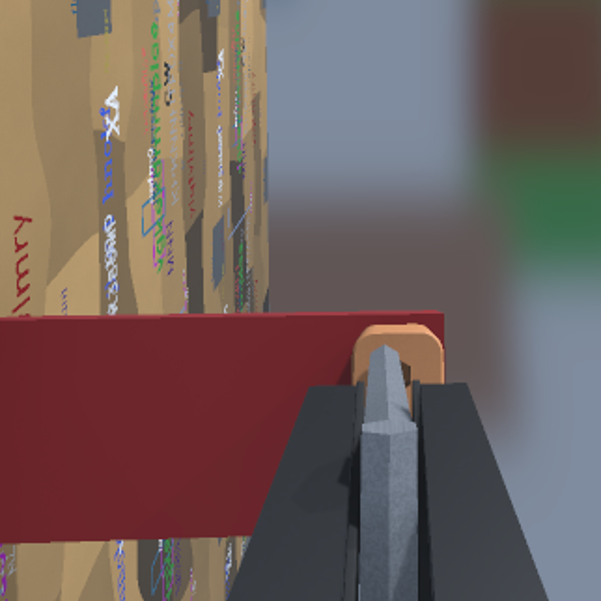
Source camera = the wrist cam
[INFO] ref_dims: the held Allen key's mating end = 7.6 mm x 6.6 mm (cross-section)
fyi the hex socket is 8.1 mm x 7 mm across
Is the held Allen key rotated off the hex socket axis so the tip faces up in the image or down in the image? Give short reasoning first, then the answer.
Tip at (384, 361)
50 mm back along its center line: (386, 405)
If it were straight, that would be at (382, 390)
The difference has a component of 14.9 px down in the image
At about 6.7 px/mm, that's 14.9 / 6.7 = 2.2 mm
Its rear end leans asin(2.2 / 50) = 3° that way, so its tip points up in the image
=> Up
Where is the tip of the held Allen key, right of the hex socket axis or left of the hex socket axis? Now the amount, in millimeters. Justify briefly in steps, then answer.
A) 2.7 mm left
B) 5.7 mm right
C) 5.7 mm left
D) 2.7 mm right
Tip at (384, 361), hex socket at (395, 375)
Gap along the axis ≈ 1.2 mm
Pushed straight in, it lands at (384, 360)
Its miss has a component of 11.5 px left
Scale that way ≈ 4.22 px/mm
Offset = 11.5 / 4.22 = 2.7 mm
=> A
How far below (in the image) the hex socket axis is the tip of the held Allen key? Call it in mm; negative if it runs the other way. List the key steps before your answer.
Tip at (384, 361), hex socket at (395, 375)
Gap along the axis ≈ 1.2 mm
Pushed straight in, it lands at (384, 360)
Its miss has a component of 15.2 px up in the image
Scale that way ≈ 4.64 px/mm
Offset = 15.2 / 4.64 = 3.3 mm
=> -3.3
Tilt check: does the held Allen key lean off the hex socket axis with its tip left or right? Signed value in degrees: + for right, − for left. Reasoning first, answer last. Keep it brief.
Tip at (384, 361)
50 mm back along its center line: (386, 405)
If it were straight, that would be at (382, 390)
The difference has a component of 4.4 px right
At about 6.02 px/mm, that's 4.4 / 6.02 = 0.7 mm
Its rear end leans asin(0.7 / 50) = 1° that way, so its tip points left
=> -1
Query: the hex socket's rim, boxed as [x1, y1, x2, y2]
[380, 358, 410, 393]
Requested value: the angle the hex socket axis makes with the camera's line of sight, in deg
6°
